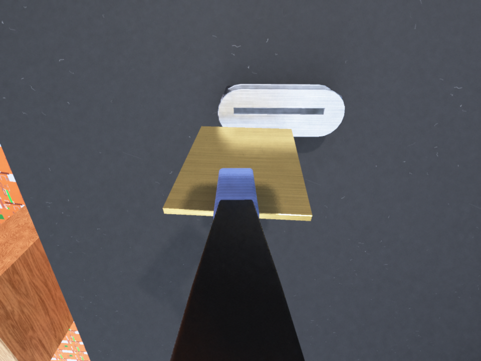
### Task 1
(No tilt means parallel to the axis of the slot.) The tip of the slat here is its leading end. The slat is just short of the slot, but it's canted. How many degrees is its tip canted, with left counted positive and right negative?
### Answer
-4°
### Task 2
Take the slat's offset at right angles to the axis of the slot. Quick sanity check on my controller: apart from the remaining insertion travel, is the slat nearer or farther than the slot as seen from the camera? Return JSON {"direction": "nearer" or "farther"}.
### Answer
{"direction": "farther"}
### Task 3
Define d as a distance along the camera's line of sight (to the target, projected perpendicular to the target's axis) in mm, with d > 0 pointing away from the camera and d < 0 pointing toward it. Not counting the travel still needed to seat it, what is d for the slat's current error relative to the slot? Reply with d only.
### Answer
3.2
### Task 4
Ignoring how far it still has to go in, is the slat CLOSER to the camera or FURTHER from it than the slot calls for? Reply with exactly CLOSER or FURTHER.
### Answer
FURTHER
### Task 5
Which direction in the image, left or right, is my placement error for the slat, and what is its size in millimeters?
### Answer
Left, 21.0 mm
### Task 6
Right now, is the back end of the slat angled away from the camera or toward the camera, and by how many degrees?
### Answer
Away from the camera, 4 degrees
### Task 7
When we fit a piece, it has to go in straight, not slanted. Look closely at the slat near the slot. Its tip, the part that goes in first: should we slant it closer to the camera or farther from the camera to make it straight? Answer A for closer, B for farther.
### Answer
B
